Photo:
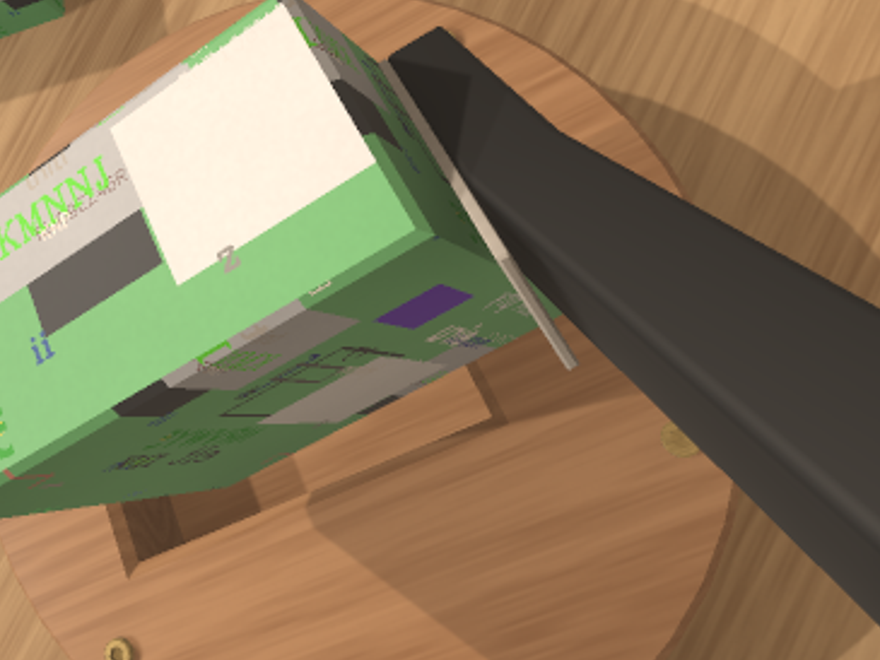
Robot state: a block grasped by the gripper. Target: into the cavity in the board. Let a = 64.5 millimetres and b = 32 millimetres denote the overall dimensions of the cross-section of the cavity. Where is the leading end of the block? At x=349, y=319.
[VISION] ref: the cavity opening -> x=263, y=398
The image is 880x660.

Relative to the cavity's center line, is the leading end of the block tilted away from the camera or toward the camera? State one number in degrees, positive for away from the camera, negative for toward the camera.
-5
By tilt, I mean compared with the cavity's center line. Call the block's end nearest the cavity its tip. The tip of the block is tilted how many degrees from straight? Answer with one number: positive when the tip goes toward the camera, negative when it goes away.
+5°
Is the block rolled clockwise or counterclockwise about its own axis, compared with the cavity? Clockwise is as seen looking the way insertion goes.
counterclockwise
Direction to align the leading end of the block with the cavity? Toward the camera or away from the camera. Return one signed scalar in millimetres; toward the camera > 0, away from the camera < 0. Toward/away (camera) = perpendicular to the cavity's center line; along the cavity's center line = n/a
-14.2
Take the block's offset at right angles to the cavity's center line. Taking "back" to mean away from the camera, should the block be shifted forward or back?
back
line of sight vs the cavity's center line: 19°
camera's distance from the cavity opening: 17.2 cm
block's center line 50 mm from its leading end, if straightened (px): x=231, y=260
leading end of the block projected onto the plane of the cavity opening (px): x=368, y=329
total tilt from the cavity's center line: 7°
